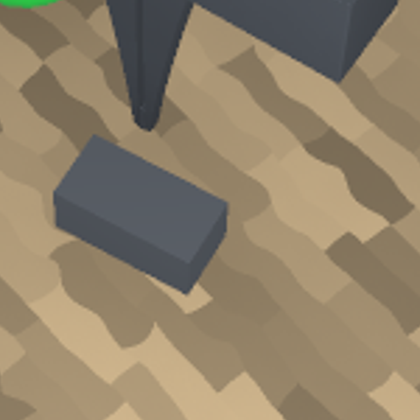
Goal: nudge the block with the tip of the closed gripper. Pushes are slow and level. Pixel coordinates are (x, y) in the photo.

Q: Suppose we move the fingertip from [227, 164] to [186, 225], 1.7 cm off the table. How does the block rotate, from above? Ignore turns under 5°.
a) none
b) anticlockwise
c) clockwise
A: c
